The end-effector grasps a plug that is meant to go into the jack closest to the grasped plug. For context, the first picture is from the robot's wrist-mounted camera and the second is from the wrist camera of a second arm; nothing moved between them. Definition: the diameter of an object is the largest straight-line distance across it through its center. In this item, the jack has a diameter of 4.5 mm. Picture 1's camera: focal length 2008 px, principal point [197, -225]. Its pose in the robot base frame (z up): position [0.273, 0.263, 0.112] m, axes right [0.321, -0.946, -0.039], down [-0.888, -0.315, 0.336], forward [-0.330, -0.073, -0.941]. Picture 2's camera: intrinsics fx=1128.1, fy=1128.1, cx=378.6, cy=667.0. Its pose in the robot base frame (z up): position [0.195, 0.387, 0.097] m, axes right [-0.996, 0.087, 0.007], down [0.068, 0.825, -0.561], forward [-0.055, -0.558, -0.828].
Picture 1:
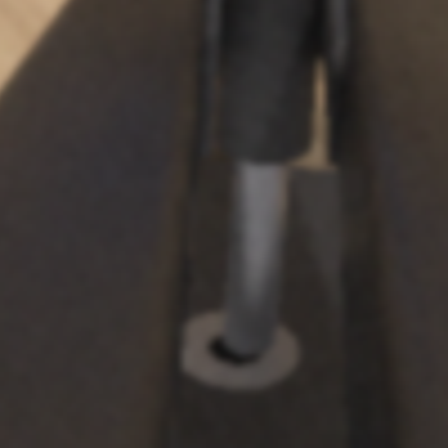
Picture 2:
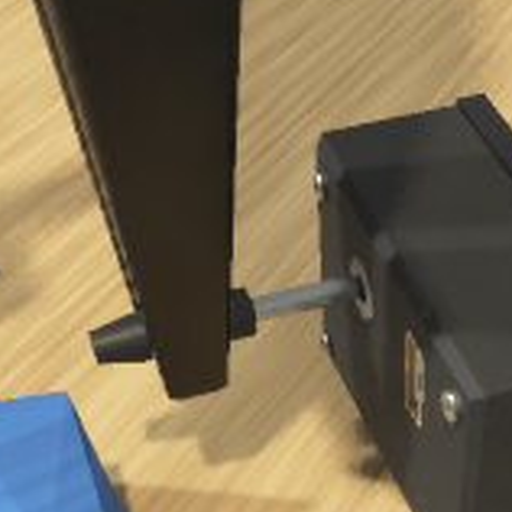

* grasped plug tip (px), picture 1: [249, 345]
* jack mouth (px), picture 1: [236, 349]
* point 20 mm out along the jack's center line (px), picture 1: [251, 120]
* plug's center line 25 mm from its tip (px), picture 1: [269, 55]
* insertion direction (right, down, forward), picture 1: [-0.05, 0.94, 0.34]
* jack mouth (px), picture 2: [361, 289]
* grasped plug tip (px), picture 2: [356, 285]
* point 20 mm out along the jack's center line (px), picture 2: [241, 317]
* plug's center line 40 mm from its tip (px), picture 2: [112, 343]
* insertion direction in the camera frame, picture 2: [0.93, -0.29, 0.21]
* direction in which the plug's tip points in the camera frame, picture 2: [0.93, -0.29, 0.21]
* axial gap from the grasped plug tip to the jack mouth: 0.4 mm
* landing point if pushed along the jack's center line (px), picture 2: [358, 285]
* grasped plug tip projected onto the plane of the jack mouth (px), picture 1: [249, 350]
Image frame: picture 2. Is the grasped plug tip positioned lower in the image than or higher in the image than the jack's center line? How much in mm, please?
higher, 0.6 mm
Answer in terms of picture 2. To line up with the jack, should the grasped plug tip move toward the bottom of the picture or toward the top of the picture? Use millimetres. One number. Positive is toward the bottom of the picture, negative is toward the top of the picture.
0.6
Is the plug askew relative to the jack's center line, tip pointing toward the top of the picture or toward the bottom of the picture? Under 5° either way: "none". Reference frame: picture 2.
none
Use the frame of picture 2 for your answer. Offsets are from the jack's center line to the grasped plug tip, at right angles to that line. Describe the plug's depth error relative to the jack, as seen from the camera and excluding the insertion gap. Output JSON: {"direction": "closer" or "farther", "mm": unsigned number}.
{"direction": "farther", "mm": 0.8}
